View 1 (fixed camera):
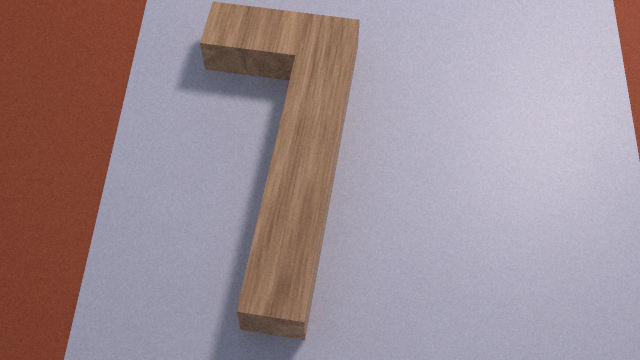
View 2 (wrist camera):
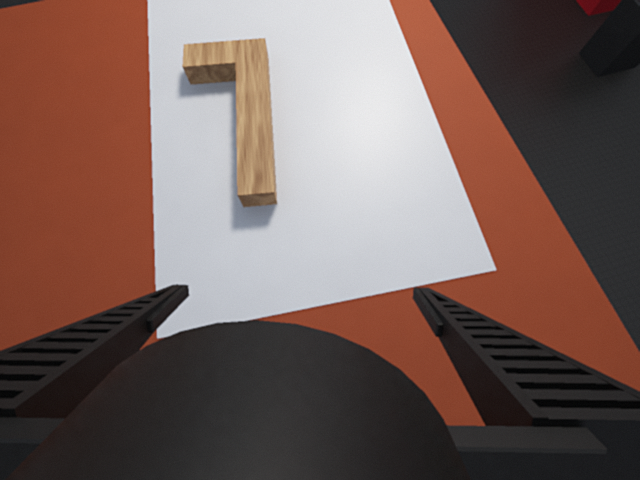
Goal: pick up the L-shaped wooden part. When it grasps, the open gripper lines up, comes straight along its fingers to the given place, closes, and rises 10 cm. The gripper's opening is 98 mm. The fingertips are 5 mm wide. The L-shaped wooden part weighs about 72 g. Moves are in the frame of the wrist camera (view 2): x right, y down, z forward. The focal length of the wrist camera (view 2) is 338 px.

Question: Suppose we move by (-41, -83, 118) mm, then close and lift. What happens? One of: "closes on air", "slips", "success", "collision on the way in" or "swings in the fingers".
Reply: success

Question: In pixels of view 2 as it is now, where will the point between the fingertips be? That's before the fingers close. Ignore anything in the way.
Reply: (257, 163)

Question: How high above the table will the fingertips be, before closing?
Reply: 19 mm

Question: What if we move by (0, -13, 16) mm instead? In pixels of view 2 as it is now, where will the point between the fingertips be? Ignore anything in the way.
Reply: (302, 260)

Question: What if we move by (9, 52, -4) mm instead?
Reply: (320, 415)

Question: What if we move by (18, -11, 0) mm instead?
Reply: (341, 266)

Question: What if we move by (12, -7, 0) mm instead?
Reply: (328, 276)
